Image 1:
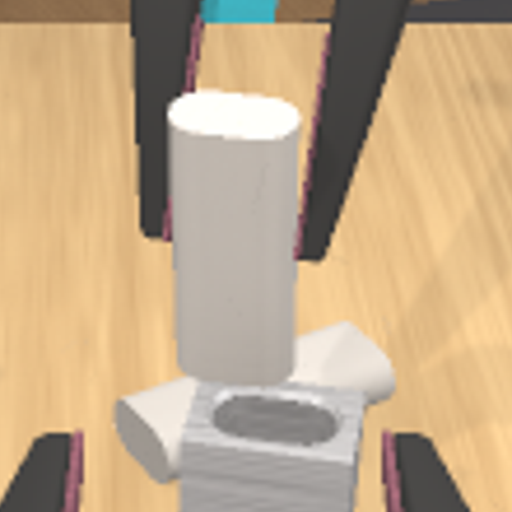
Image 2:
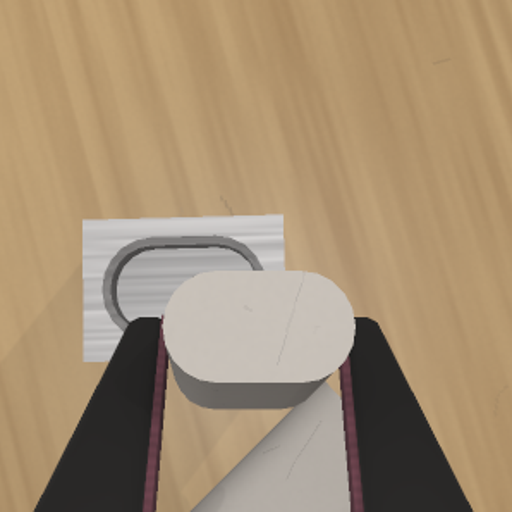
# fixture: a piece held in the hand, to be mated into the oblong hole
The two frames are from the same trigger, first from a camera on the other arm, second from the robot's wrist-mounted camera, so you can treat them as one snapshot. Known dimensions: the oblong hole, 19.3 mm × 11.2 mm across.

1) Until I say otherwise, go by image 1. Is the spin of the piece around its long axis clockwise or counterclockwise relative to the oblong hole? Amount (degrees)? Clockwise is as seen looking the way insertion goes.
clockwise, 1.6°

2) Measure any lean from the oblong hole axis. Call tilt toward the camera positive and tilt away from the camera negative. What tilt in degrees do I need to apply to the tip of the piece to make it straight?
+5.4°
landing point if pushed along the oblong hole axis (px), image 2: [247, 365]
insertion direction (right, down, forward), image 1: [-0.04, 0.88, 0.48]

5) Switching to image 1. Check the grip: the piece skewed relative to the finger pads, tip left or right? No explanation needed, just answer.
right
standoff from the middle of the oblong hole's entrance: 1.9 mm
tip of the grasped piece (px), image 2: [247, 365]
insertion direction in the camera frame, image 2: [0.00, 0.19, 0.98]
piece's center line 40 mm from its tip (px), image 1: [234, 156]
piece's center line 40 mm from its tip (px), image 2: [256, 333]
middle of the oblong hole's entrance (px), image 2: [184, 287]

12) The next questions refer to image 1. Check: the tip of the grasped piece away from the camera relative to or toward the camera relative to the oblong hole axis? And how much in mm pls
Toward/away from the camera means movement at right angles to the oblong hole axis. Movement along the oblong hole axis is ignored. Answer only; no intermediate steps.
away, 11.0 mm
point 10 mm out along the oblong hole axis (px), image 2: [180, 285]
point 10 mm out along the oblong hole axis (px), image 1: [278, 363]
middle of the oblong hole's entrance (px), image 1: [275, 415]

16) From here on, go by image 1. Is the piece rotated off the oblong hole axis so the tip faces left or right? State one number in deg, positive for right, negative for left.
2.3

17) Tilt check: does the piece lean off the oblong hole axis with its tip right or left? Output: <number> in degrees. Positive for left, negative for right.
-2.3
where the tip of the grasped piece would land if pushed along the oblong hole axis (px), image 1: [235, 370]
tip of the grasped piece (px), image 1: [235, 361]
